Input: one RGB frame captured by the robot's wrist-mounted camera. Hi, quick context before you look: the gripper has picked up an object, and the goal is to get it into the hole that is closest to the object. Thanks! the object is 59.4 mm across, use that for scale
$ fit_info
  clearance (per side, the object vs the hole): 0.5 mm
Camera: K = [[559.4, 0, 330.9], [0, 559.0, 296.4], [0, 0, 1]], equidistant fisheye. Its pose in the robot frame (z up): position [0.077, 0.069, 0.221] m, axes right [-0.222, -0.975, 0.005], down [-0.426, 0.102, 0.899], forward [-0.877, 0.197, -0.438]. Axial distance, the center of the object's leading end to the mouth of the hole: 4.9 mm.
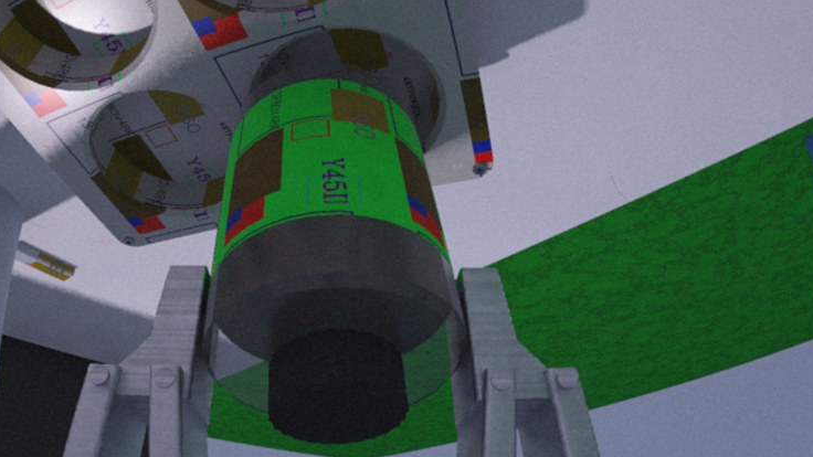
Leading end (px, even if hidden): (324, 139)
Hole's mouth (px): (347, 111)
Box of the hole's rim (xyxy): [254, 32, 440, 176]
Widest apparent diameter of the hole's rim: 186 px
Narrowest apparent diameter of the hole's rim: 144 px
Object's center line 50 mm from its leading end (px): (329, 247)
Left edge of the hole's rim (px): (254, 108)
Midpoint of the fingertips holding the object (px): (333, 290)
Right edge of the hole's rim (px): (439, 118)
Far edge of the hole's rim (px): (342, 176)
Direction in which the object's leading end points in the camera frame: [-0.04, -0.77, 0.63]
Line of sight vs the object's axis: 34.7 degrees
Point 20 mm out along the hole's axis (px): (345, 152)
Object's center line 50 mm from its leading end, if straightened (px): (315, 260)
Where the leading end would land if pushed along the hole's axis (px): (324, 129)
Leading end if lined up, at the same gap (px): (346, 120)
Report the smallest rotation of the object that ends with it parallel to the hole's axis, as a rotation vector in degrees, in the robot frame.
[-5, -5, 1]
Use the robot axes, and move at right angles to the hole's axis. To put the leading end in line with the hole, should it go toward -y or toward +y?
-y
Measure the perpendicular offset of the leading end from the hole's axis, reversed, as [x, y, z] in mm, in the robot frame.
[6.2, -8.8, -0.7]
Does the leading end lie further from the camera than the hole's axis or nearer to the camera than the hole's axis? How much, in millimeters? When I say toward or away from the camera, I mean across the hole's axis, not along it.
Further, 8.2 mm
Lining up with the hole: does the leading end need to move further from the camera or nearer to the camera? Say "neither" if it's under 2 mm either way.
Nearer
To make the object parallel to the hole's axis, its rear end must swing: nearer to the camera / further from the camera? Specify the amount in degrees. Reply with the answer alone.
Further, 6.2 degrees
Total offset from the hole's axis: 10.8 mm
